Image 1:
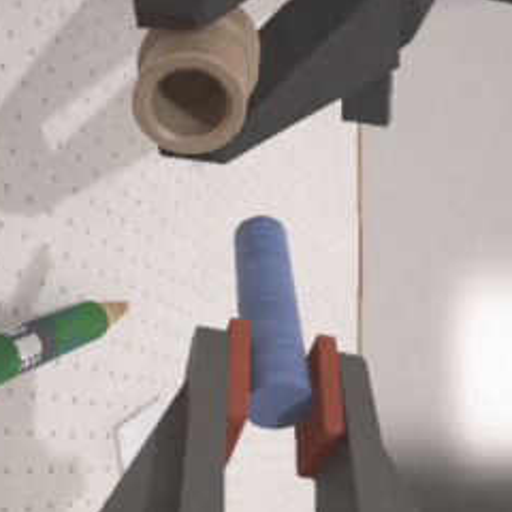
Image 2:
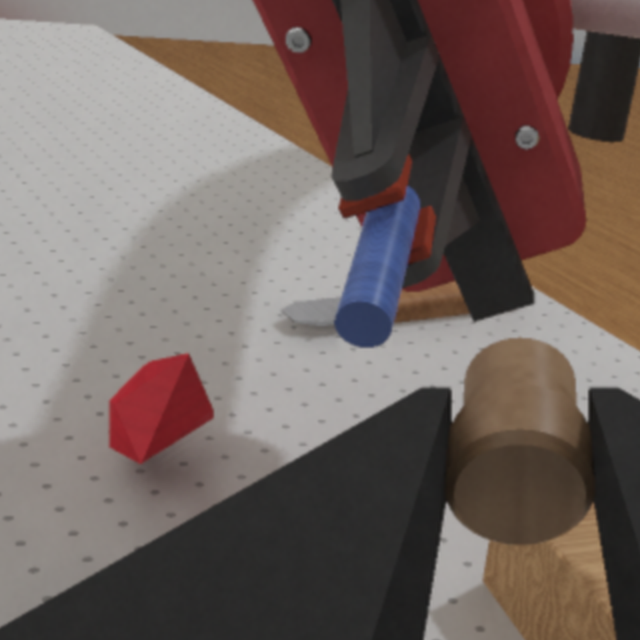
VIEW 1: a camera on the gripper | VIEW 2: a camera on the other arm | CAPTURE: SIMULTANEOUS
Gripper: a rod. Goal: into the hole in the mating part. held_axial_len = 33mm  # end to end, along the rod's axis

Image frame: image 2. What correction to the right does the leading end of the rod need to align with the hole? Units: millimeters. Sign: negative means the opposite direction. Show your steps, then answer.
Tip at (363, 325), hole at (520, 382)
Gap along the axis ≈ 2.2 mm
Pushed straight in, it lands at (361, 333)
Its miss has a component of 162.7 px to the left
Scale that way ≈ 7.27 px/mm
Offset = 162.7 / 7.27 = 22.4 mm
Answer: +22.4

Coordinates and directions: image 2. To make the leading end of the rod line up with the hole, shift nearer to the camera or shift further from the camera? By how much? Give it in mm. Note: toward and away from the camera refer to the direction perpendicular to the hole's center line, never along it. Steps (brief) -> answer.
Image 2: tip at (363, 325), hole at (520, 382)
Image 1: tip at (260, 237), hole at (188, 106)
Let g be the gap along the axis, d the offset away from image 2's camera, and s the offset to the right in image 2
s ≈ -22.4 mm
In image 2 it looks 7.9 mm out along the axis: 0.58 g - 0.81 d - 0.1 s = 7.9
In image 1 it looks 16.9 mm out along the axis: 0.45 g + 0.39 d - 0.8 s = 16.9
Solving: g = 2.3 mm, d = -5.3 mm
Answer: 5.3 mm further

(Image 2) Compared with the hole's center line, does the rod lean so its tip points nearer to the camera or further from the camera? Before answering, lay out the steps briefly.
Tip at (363, 325)
30 mm back along its center line: (392, 213)
If it were straight, that would be at (385, 224)
The difference has a component of 12.2 px nearer to the camera
At about 5.59 px/mm, that's 12.2 / 5.59 = 2.2 mm
Its back end leans asin(2.2 / 30) = 4° that way, so its tip points further from the camera
Answer: further

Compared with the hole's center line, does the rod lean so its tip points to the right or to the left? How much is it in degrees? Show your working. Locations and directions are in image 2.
Tip at (363, 325)
30 mm back along its center line: (392, 213)
If it were straight, that would be at (385, 224)
The difference has a component of 6.6 px to the right
At about 6.31 px/mm, that's 6.6 / 6.31 = 1.0 mm
Its back end leans asin(1.0 / 30) = 2° that way, so its tip points to the left
Answer: 2° left
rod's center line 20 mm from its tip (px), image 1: (269, 328)
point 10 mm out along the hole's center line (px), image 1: (180, 142)
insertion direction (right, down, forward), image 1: [-0.01, -0.70, 0.71]
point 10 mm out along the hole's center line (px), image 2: (520, 343)
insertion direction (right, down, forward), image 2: [0.00, 0.55, -0.84]
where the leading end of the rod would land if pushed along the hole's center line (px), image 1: (260, 229)

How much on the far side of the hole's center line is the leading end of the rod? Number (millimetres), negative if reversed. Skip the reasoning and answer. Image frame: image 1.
+19.8

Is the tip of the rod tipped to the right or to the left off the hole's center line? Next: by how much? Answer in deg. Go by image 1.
3° left

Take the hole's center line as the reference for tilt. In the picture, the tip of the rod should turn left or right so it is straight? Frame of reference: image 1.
right
